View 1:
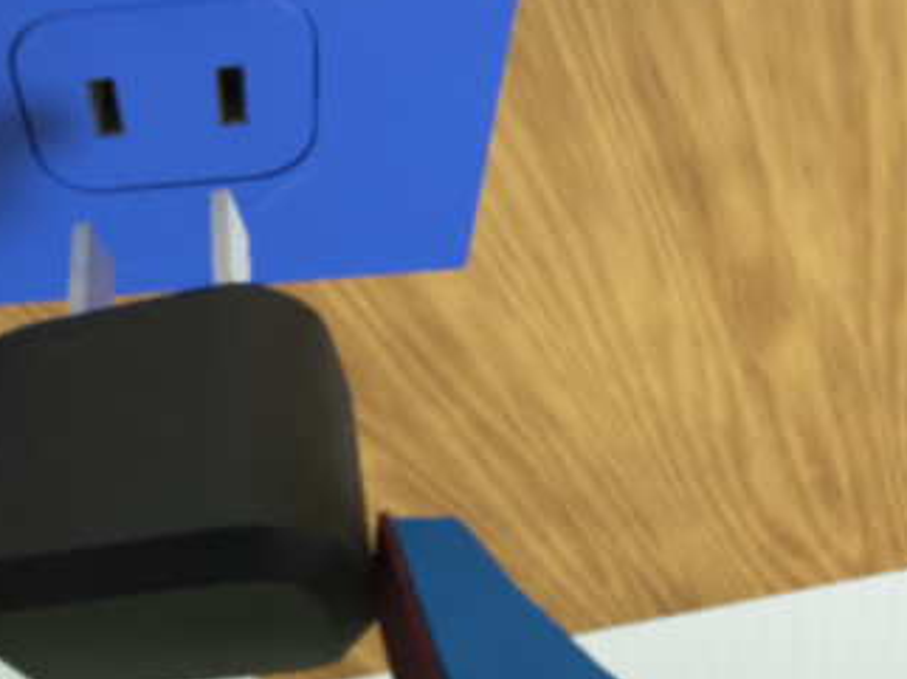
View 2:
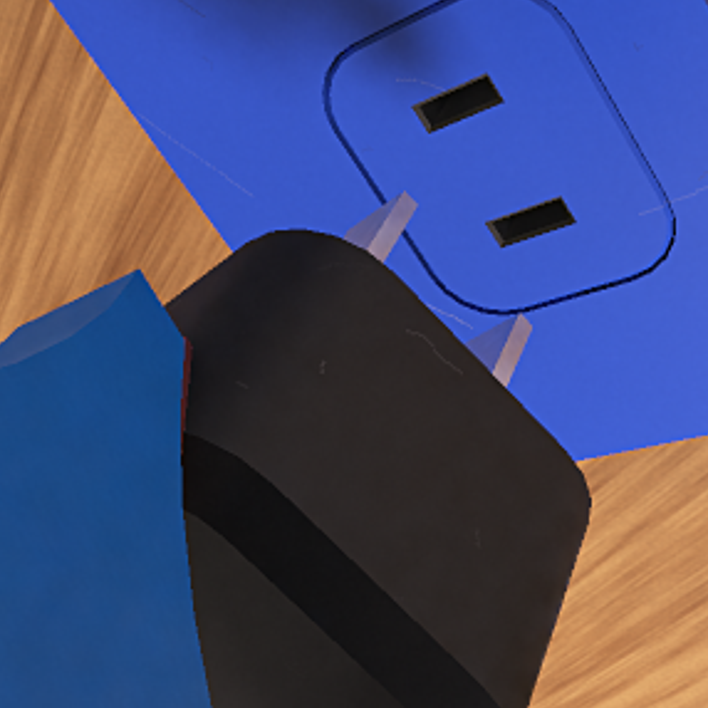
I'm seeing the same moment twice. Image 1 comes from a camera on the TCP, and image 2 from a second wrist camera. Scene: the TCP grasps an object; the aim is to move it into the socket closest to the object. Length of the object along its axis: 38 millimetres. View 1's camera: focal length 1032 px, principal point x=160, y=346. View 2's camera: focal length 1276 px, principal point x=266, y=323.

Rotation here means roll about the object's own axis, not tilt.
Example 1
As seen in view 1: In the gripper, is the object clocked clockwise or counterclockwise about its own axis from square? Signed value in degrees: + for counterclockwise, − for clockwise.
19

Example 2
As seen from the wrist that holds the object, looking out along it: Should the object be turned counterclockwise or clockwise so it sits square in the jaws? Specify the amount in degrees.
19° clockwise

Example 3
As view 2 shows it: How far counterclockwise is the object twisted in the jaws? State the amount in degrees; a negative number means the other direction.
19

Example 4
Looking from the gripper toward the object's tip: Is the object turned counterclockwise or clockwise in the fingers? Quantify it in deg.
19° counterclockwise
